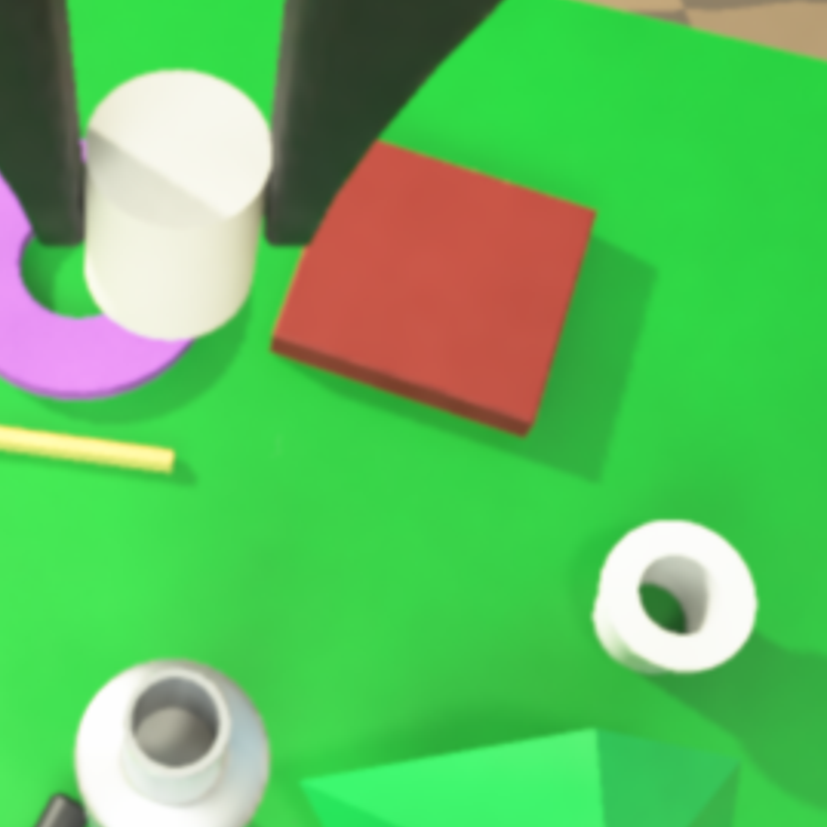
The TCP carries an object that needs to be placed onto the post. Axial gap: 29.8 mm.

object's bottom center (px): [169, 266]
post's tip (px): [175, 722]
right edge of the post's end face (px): [230, 724]
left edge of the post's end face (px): [120, 719]
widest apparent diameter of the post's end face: 112 px
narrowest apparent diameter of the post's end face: 110 px
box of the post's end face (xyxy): [120, 666, 230, 778]
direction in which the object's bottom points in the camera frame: [-0.04, 0.47, 0.88]
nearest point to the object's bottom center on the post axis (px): [180, 661]
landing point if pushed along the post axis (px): [166, 381]
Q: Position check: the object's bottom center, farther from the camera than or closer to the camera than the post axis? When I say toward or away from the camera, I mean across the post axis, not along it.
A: farther
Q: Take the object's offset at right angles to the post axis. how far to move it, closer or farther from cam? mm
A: closer, 35.6 mm
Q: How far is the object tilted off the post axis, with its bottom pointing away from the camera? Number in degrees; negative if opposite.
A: -5.2
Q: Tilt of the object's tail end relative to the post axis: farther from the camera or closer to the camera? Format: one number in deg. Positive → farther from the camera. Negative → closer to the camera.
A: 5.2
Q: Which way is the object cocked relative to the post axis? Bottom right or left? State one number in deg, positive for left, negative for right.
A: 1.3
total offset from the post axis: 35.7 mm
